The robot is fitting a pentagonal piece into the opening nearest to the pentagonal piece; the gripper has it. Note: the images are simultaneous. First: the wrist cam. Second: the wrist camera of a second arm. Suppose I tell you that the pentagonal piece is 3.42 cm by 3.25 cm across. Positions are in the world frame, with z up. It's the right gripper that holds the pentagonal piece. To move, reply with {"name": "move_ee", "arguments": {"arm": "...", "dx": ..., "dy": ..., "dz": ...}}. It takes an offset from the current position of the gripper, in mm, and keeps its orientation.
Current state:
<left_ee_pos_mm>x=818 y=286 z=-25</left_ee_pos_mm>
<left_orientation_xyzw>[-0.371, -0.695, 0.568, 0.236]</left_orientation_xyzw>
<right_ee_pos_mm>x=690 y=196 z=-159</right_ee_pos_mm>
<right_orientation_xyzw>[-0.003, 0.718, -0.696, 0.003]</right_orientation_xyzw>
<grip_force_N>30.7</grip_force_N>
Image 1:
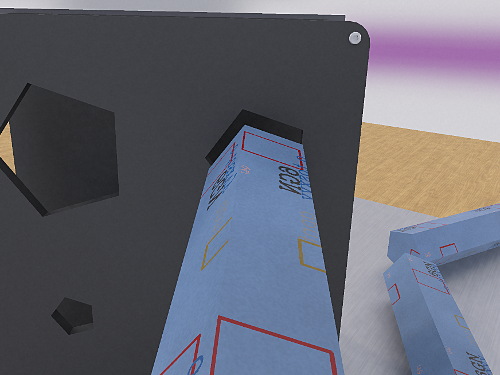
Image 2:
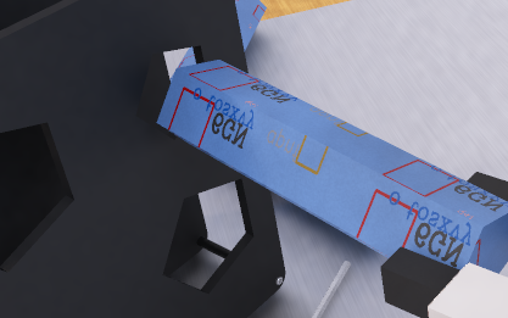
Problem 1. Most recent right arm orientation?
[-0.003, 0.718, -0.696, 0.003]
